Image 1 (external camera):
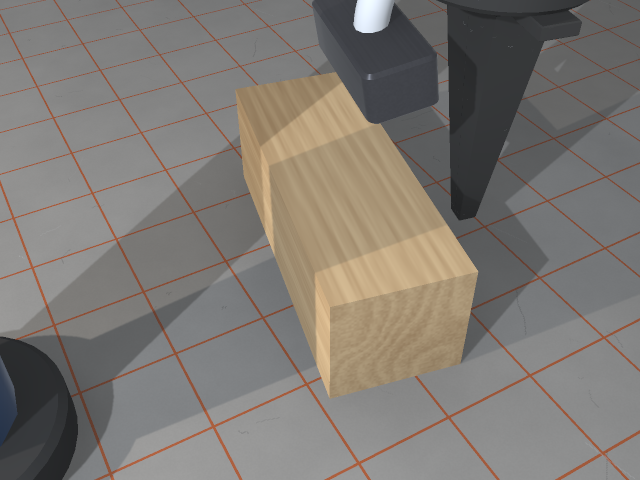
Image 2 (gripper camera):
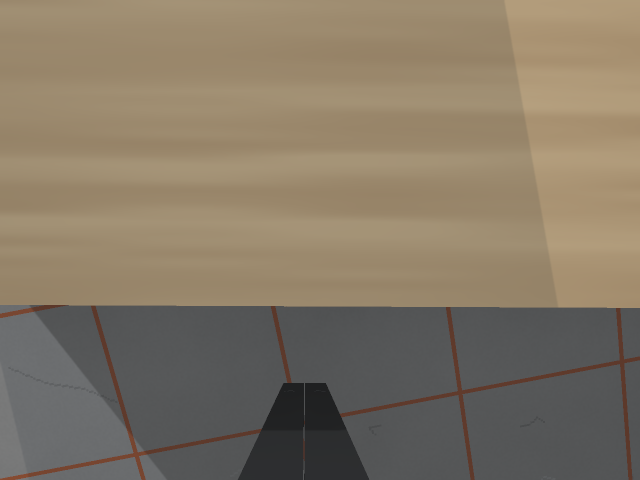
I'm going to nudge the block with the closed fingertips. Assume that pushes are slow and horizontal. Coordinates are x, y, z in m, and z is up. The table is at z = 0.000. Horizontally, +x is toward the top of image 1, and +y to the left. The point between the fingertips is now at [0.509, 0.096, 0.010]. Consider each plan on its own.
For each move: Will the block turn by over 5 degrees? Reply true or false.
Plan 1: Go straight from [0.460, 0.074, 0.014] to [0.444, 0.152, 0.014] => true
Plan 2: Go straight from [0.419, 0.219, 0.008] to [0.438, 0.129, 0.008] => true
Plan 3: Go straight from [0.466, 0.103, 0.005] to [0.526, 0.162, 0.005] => true
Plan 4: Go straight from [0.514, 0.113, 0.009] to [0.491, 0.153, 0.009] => false
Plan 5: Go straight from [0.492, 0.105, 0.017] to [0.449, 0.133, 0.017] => true
